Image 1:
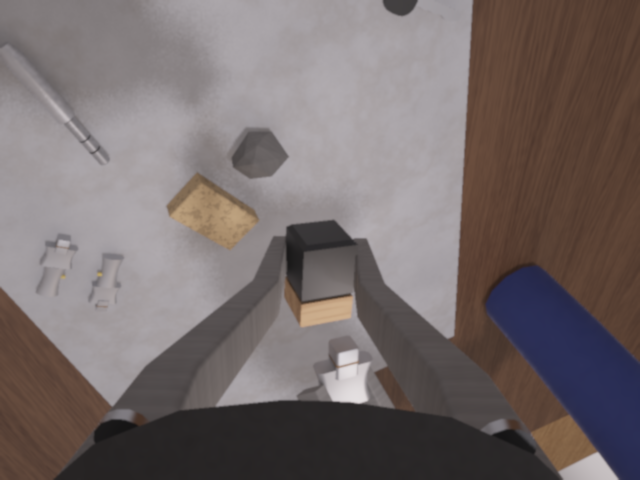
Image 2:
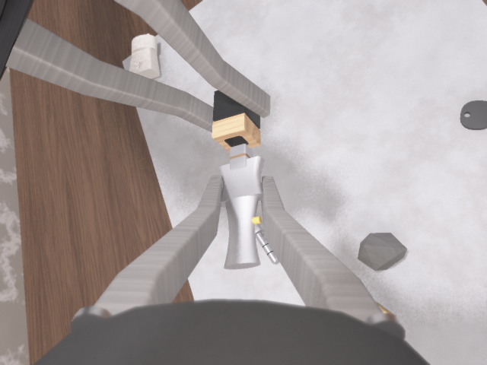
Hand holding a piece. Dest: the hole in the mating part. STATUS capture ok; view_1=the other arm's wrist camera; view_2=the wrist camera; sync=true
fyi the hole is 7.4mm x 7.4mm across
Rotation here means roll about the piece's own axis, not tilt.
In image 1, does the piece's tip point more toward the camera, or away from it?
toward
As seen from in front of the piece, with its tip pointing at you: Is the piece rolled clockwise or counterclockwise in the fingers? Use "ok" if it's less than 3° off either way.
clockwise
